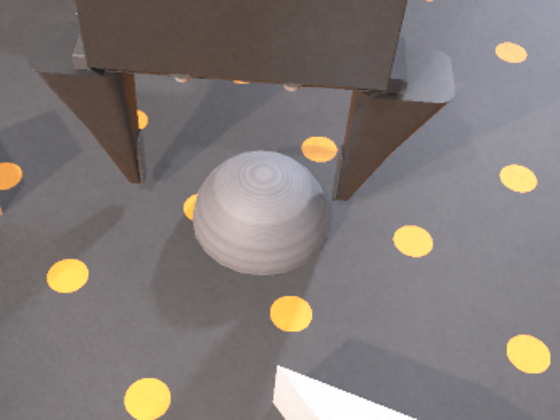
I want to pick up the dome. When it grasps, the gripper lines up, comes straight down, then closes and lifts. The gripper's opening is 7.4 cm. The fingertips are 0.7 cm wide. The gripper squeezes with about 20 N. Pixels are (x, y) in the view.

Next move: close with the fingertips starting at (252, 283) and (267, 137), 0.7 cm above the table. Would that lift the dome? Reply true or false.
true
